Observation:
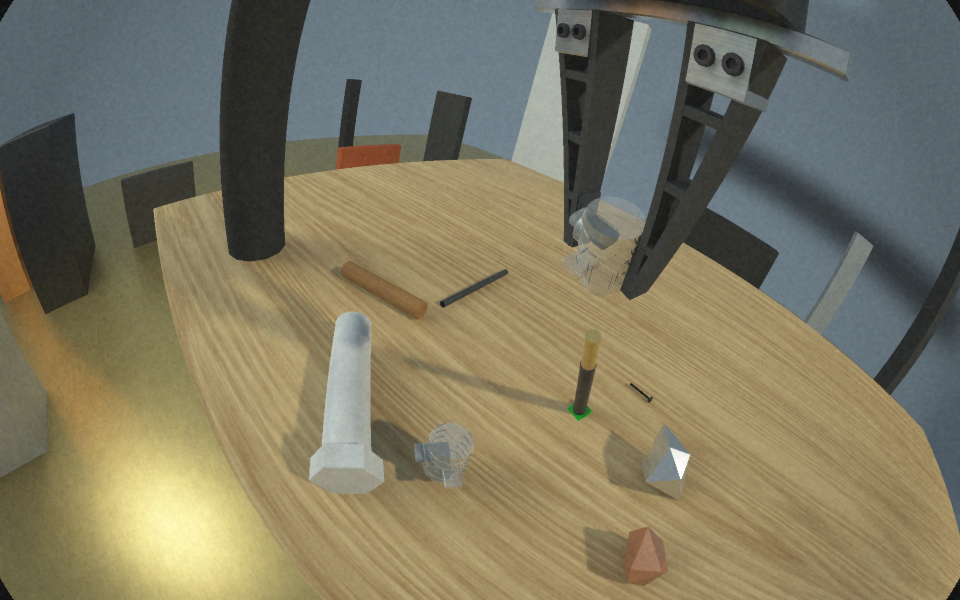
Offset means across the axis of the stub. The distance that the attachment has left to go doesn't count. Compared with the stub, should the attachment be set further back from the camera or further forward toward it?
Further back
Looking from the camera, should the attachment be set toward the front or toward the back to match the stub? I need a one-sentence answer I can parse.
It should be set toward the back.
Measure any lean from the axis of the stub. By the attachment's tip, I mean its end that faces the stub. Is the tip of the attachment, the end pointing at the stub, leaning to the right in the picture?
No
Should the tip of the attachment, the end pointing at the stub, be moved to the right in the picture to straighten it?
Yes
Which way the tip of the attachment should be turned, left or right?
It should be turned to the right.
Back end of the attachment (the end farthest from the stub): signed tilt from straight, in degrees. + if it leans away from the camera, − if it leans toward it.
-5°
